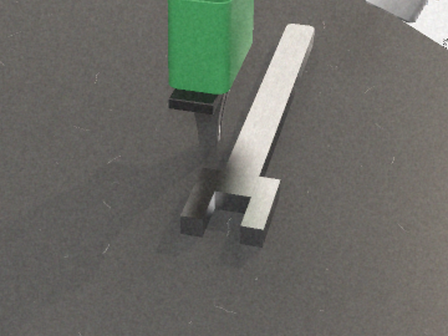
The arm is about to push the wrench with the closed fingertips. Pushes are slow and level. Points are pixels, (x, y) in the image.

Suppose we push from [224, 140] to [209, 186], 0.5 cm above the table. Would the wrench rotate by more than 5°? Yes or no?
No
